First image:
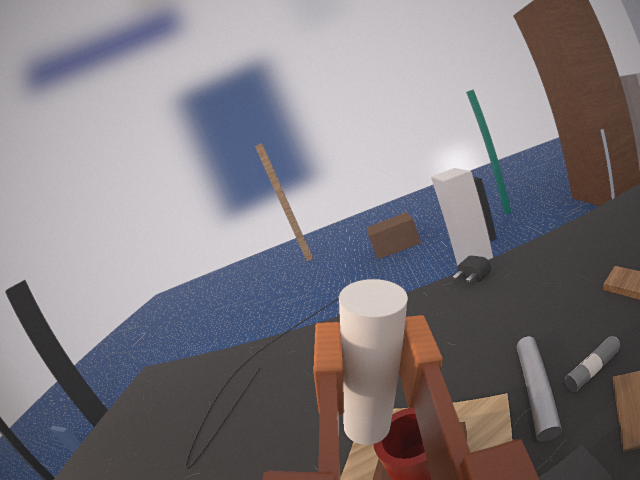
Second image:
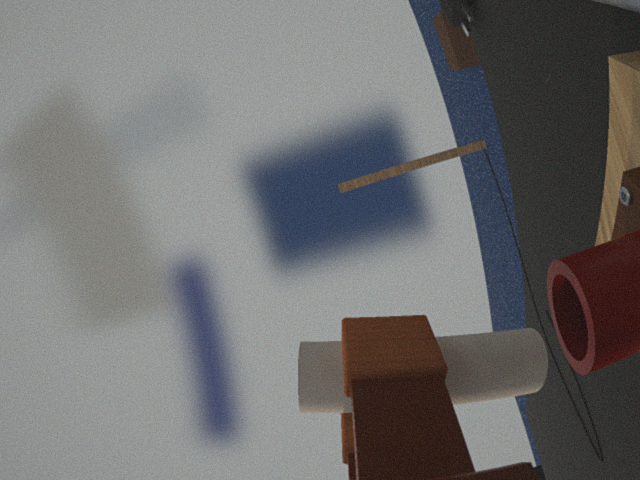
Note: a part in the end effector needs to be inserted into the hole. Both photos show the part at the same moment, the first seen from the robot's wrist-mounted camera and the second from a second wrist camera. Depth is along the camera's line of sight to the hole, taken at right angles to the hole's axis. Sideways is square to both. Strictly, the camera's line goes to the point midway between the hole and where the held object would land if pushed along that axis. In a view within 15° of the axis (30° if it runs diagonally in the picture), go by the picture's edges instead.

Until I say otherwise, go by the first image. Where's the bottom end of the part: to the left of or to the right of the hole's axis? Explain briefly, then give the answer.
Tip at (367, 425), hole at (409, 435)
Gap along the axis ≈ 12.1 mm
Pushed straight in, it lands at (374, 438)
Its miss has a component of 32.4 px to the left
Scale that way ≈ 2.06 px/mm
Offset = 32.4 / 2.06 = 15.7 mm
=> left
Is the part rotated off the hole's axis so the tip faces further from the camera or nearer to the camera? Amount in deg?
further, 11 deg
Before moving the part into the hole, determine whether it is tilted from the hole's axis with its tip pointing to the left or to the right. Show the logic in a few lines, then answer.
Tip at (367, 425)
50 mm back along its center line: (371, 353)
If it were straight, that would be at (326, 351)
The difference has a component of 39.7 px to the right
At about 2.67 px/mm, that's 39.7 / 2.67 = 14.9 mm
Its back end leans asin(14.9 / 50) = 17° that way, so its tip points to the left
=> left
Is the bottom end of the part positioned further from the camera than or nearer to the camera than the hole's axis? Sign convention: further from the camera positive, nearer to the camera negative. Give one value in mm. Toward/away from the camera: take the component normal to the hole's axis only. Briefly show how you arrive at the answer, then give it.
The first image: tip at (367, 425), hole at (409, 435)
The second image: tip at (530, 360), hole at (568, 317)
Let g be the gap along the axis, d the offset away from the first image's camera, and s the offset to the right in the first image
s ≈ -15.7 mm
In the first image it looks 12.4 mm out along the axis: 0.59 g + 0.81 d + 0.07 s = 12.4
In the second image it looks 16.3 mm out along the axis: 0.94 g + 0.29 d - 0.17 s = 16.3
Solving: g = 12.1 mm, d = 7.9 mm
=> +7.9
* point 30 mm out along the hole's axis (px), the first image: (393, 398)
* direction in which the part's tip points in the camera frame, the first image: [0.07, 0.92, 0.38]
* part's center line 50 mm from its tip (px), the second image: (384, 375)
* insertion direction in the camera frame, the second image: [0.93, -0.28, -0.26]
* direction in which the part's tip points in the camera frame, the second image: [1.00, -0.02, -0.02]
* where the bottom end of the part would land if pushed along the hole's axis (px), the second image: (562, 349)
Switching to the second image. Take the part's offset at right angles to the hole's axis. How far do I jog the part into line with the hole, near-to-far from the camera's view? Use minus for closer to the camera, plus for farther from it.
-15.2 mm
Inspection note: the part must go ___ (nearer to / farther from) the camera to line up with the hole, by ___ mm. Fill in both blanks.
Nearer to, 15.2 mm
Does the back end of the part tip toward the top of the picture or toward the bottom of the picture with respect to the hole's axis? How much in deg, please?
up, 9 deg
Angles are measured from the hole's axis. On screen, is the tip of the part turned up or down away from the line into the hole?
down
